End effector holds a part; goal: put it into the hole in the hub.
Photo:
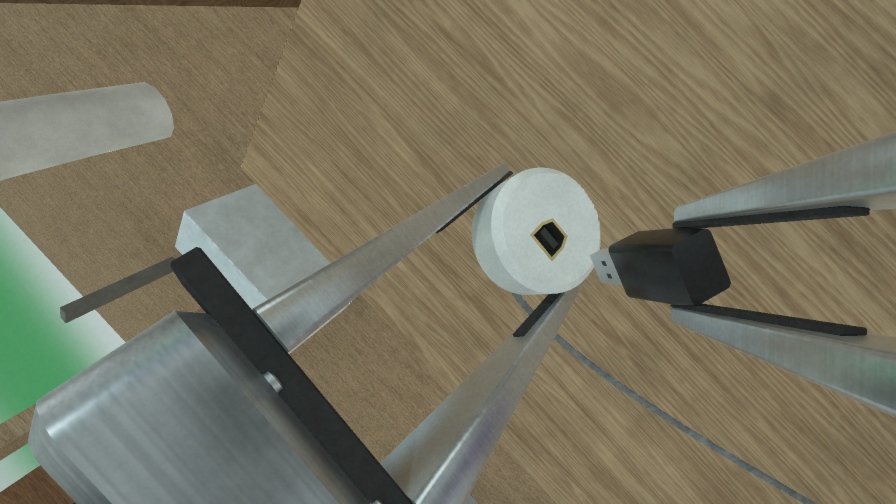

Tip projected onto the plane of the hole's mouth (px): (582, 266)
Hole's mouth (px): (550, 237)
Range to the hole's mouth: 12.4 cm
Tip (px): (606, 263)
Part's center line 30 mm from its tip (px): (690, 266)
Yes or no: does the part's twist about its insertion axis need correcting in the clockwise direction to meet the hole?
No
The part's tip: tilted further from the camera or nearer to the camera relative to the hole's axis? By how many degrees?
Further, 10.1°
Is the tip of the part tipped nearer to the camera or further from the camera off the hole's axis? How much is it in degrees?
Further, 10.1°
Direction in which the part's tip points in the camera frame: [-0.19, 0.00, 0.98]
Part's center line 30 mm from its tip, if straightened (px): (708, 249)
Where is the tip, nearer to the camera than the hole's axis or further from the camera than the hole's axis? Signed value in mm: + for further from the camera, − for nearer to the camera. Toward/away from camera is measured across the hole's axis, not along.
9
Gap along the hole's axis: 10 mm
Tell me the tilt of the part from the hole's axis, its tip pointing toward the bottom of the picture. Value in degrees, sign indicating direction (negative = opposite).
-4.9
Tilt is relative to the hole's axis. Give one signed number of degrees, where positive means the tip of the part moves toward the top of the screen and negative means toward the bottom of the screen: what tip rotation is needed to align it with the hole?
-4.9
